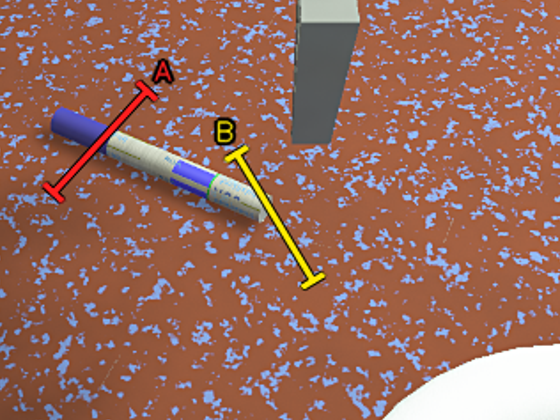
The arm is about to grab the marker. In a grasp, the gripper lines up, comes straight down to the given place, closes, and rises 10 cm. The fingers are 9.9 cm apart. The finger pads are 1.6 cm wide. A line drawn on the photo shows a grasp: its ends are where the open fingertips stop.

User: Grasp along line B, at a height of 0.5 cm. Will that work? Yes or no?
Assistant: No
